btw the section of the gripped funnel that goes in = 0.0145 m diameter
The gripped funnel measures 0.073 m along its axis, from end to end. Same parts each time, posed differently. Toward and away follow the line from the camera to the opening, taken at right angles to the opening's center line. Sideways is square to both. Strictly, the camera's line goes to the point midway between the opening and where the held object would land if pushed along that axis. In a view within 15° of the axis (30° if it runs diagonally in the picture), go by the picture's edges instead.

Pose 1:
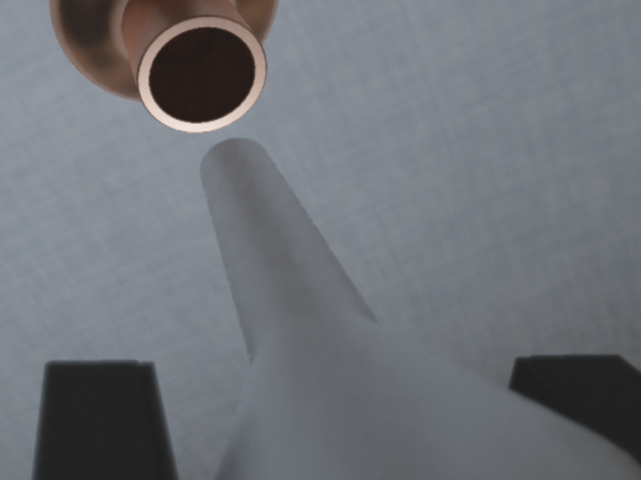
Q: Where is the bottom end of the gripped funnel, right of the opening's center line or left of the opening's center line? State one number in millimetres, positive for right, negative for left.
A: -2

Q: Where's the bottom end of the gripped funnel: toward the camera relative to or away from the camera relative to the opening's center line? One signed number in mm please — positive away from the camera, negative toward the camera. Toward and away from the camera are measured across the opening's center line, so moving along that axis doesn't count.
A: +3
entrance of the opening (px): (201, 76)

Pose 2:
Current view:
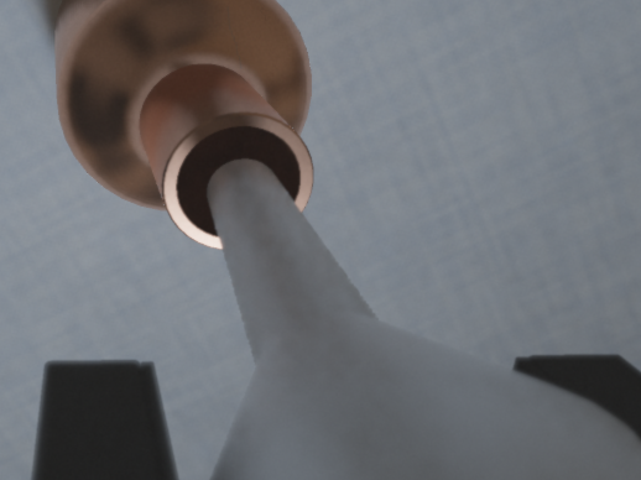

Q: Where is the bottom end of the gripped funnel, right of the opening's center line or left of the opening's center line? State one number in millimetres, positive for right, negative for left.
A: 0

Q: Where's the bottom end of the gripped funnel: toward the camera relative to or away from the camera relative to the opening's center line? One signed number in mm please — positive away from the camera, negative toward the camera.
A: 0
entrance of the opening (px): (238, 184)

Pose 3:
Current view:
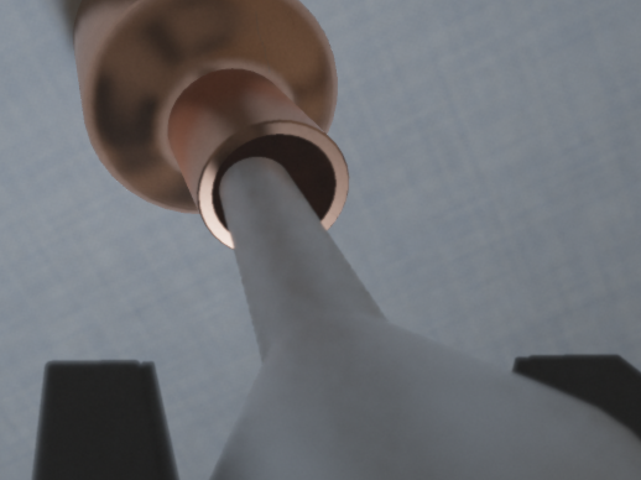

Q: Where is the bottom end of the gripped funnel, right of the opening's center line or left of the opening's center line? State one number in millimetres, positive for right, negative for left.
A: -2

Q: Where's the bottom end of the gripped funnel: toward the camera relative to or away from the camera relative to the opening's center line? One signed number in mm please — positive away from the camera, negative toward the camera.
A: -4
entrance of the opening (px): (273, 191)

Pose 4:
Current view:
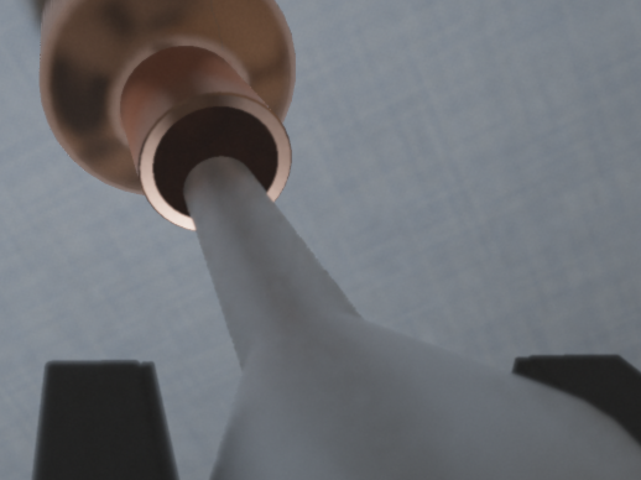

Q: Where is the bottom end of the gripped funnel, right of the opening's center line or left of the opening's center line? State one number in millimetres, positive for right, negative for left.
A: -1

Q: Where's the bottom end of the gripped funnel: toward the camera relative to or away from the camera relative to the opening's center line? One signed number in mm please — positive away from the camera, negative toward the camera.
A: +2
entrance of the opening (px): (215, 165)

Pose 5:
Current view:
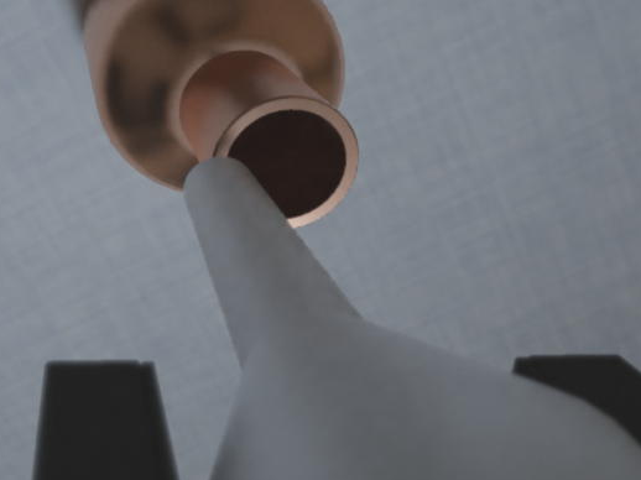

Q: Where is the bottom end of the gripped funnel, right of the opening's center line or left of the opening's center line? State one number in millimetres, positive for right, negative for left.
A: -13

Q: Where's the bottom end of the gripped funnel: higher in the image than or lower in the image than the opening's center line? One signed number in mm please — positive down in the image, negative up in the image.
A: +1
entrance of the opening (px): (285, 166)
